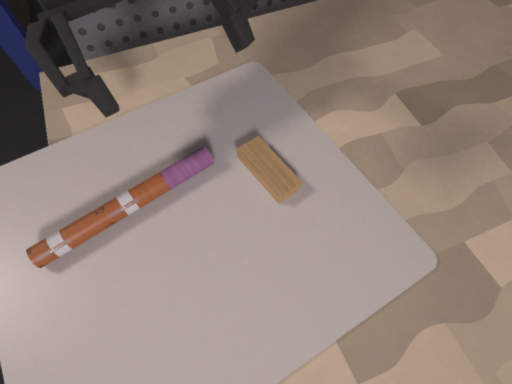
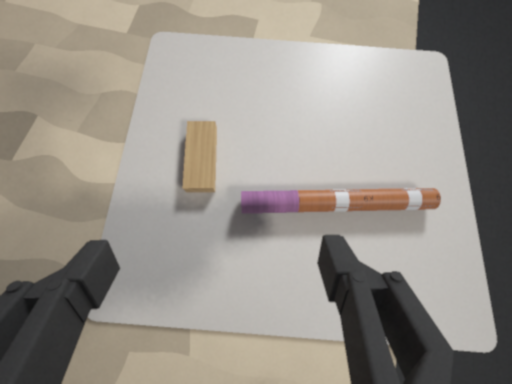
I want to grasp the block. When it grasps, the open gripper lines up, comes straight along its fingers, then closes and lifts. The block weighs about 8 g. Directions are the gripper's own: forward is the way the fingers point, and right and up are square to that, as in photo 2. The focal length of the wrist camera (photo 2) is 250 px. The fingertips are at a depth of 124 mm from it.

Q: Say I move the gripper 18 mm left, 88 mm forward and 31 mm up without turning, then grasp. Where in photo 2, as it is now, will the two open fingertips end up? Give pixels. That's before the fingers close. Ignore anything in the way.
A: (130, 131) and (271, 130)

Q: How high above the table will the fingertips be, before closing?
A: 22 mm

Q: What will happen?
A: The fingers miss it, and close on air.
